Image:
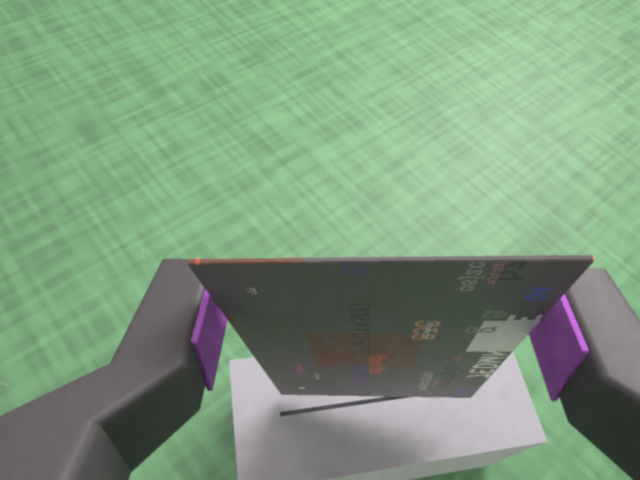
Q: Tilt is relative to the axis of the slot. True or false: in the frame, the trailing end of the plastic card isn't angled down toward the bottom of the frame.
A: False

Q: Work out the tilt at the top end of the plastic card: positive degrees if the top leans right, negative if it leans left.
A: -9.9°

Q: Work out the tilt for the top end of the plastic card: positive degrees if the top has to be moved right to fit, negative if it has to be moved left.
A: +9.9°

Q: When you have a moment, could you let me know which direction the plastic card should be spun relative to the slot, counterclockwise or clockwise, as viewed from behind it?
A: Counterclockwise
